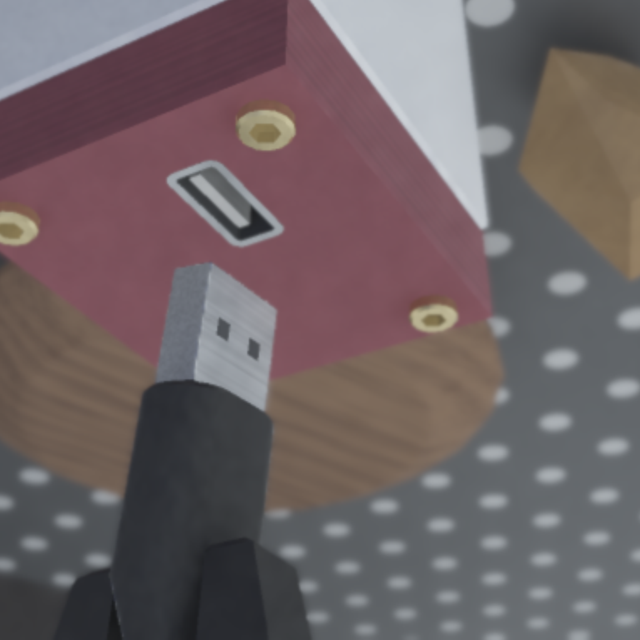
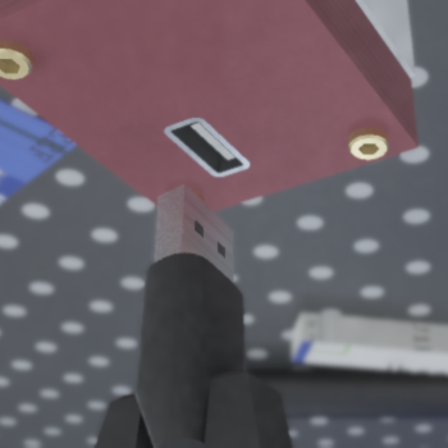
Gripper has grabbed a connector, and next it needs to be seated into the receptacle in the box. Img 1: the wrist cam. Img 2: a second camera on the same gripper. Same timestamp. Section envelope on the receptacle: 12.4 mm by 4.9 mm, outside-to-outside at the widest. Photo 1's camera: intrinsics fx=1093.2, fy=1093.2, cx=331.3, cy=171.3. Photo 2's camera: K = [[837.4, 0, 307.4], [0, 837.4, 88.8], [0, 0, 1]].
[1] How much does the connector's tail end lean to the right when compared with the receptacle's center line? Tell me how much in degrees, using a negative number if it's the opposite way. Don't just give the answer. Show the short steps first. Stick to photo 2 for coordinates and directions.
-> Tip at [196, 213]
30 mm back along its center line: [192, 418]
If it were straight, that would be at [174, 438]
The difference has a component of 15.9 px to the right
At about 8.94 px/mm, that's 15.9 / 8.94 = 1.8 mm
Its tail end leans asin(1.8 / 30) = 3° that way, so its tip points to the left
Answer: +3

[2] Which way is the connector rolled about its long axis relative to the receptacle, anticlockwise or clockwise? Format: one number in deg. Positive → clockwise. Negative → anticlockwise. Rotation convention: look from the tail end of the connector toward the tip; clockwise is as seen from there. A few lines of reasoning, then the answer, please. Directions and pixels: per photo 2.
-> Across its tip, its midline runs from [183, 219] to [210, 207]
Matched to the receptacle, that would run from [183, 219] to [210, 207]
So it's rolled about 0°
Answer: 0

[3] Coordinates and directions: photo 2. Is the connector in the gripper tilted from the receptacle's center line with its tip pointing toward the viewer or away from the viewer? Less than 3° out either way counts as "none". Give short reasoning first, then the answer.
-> If it were straight, the connector would be seen about 59° from end-on
It's seen about 48° from end-on
Its tail end leans 59 - 48 = 11° toward the viewer, so its tip points away from the viewer
Answer: Away
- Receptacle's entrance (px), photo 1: [226, 205]
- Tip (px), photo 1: [227, 288]
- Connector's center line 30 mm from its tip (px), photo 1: [180, 608]
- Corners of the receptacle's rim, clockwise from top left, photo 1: [174, 179], [213, 165], [276, 229], [239, 241]
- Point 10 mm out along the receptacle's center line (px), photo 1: [220, 283]
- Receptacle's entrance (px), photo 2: [208, 148]
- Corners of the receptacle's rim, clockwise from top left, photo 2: [169, 130], [197, 120], [245, 164], [217, 173]
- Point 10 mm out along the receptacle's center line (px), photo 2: [202, 206]
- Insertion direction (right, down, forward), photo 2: [0.00, -0.77, 0.64]
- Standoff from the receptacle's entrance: 10.8 mm
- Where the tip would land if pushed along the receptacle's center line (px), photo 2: [203, 149]
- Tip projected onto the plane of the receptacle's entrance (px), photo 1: [233, 203]
